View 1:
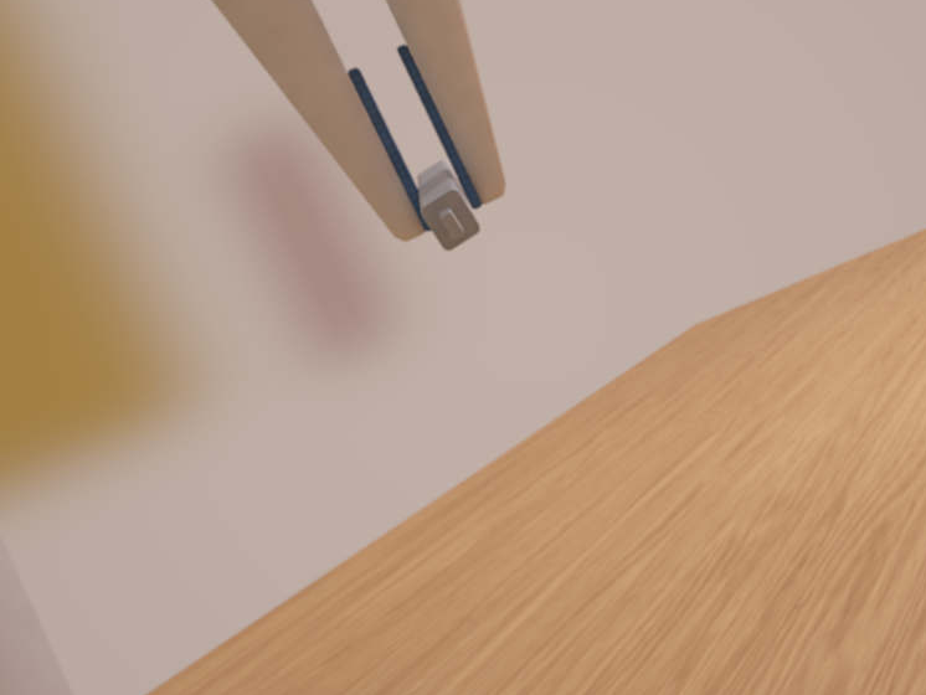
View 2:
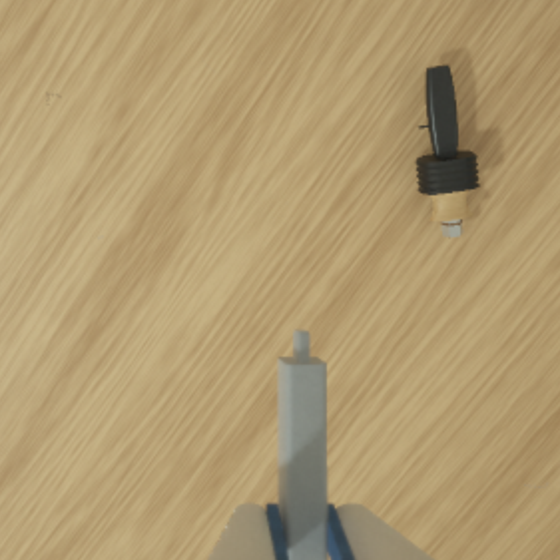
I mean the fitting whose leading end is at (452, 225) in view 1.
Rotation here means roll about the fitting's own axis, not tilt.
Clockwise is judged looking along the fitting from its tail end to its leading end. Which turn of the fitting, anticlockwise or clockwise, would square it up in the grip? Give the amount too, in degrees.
anticlockwise, 7°
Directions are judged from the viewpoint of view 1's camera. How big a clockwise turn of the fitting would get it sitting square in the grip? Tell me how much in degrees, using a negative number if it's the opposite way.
7
